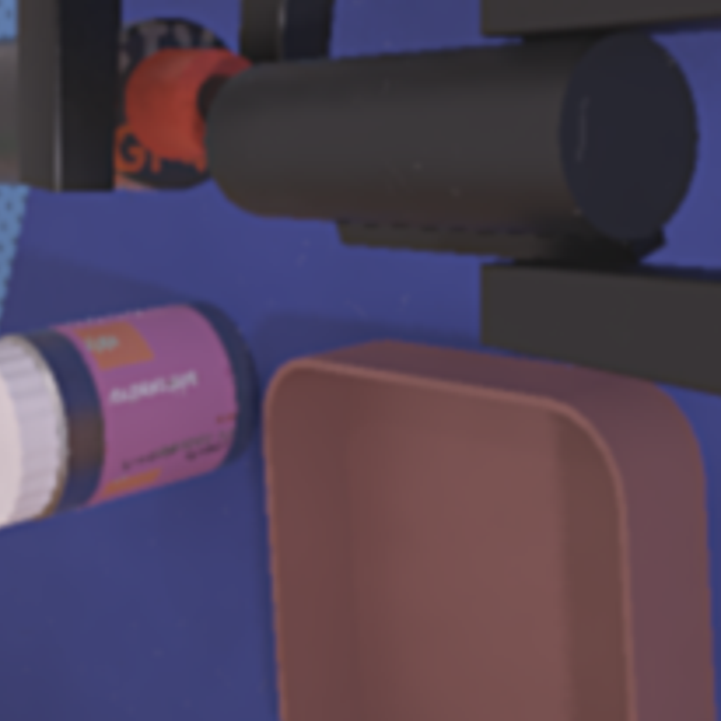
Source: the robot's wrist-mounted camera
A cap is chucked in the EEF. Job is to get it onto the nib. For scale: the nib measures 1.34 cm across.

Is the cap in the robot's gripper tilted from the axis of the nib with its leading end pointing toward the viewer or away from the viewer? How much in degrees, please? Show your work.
Leading end at (271, 140)
50 mm back along its center line: (604, 136)
If it were straight, that would be at (619, 136)
The difference has a component of 14.3 px toward the viewer
At about 7.92 px/mm, that's 14.3 / 7.92 = 1.8 mm
Its back end leans asin(1.8 / 50) = 2° that way, so its leading end points away from the viewer
Answer: 2° away
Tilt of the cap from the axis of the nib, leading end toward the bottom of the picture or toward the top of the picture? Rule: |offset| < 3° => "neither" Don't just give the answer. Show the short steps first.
Leading end at (271, 140)
50 mm back along its center line: (604, 136)
If it were straight, that would be at (619, 136)
The difference has a component of 1.2 px toward the top of the picture
At about 12.0 px/mm, that's 1.2 / 12.0 = 0.1 mm
Its back end leans asin(0.1 / 50) = 0° that way
Answer: neither
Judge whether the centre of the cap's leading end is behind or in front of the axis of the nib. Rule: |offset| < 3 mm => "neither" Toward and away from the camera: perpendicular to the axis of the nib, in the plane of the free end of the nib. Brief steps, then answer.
Leading end at (271, 140), nib at (253, 100)
Gap along the axis ≈ 6.4 mm
Pushed straight on, it lands at (238, 141)
Its miss has a component of 15.9 px toward the viewer
Scale that way ≈ 7.62 px/mm
Offset = 15.9 / 7.62 = 2.1 mm
Answer: neither
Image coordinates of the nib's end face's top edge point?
(252, 82)
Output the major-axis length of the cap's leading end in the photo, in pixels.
155
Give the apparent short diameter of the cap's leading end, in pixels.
133
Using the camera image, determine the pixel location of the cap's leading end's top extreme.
(269, 63)
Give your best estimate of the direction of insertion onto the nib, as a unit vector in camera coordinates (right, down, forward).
[-0.73, 0.01, 0.68]
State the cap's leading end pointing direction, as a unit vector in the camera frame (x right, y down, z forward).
[-0.71, 0.01, 0.70]
